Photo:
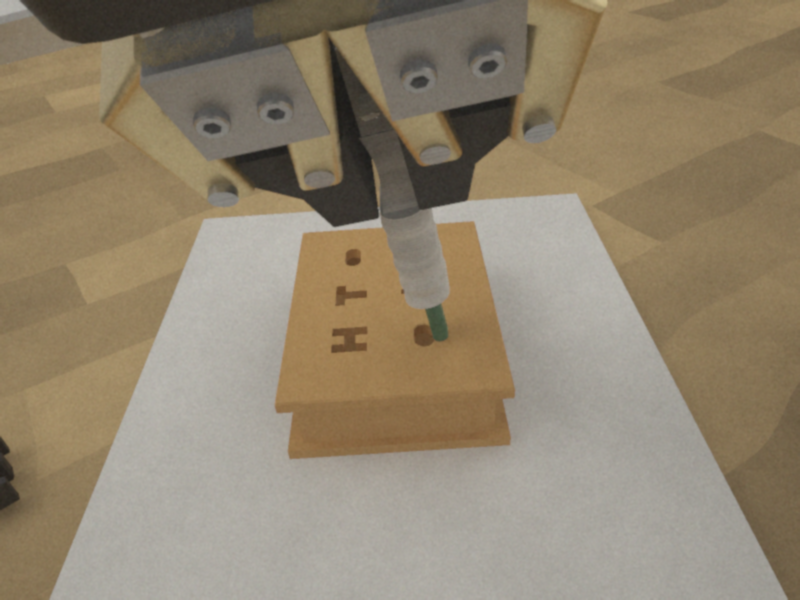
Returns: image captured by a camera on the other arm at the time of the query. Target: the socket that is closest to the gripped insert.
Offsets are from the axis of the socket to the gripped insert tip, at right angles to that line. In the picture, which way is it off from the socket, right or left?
right
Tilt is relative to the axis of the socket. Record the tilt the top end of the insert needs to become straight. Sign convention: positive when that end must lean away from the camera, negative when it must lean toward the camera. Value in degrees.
1.5°
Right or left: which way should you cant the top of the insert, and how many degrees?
Right, 10.5 degrees
